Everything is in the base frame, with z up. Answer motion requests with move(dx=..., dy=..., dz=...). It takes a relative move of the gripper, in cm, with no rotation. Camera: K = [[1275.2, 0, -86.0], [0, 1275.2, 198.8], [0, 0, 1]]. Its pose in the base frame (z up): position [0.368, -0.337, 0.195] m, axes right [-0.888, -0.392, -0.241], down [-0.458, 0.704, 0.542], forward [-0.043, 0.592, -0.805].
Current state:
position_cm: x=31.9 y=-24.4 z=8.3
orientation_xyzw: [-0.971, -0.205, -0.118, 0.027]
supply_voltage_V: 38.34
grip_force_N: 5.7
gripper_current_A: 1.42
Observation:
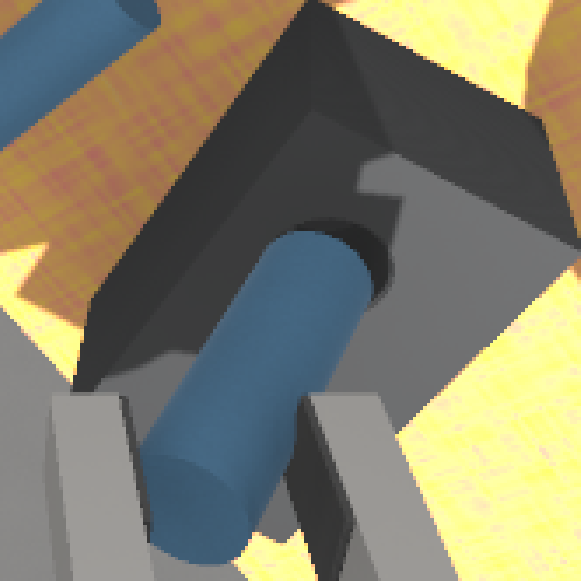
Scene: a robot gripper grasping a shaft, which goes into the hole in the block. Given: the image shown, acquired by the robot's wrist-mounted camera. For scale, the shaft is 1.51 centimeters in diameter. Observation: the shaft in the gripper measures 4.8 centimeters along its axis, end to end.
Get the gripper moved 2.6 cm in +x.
move(dx=2.6, dy=0.0, dz=0.0)

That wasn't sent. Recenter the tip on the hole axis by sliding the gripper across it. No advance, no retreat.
move(dx=-0.5, dy=0.5, dz=0.0)
